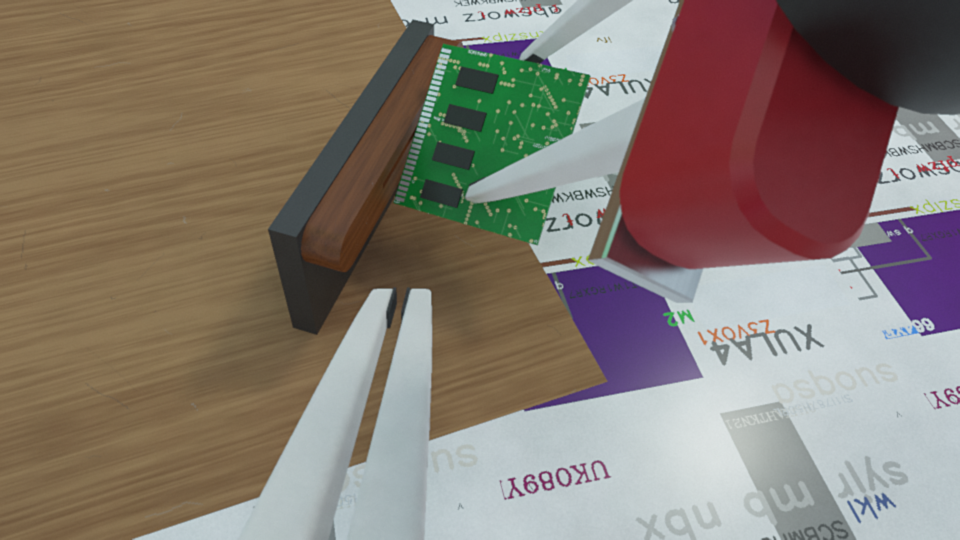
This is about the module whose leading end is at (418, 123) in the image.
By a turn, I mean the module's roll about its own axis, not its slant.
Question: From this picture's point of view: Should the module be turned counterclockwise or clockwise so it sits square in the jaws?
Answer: Clockwise
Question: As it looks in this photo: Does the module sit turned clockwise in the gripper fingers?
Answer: No
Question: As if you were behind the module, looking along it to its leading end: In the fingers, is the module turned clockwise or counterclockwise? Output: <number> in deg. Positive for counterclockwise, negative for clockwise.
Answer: 11
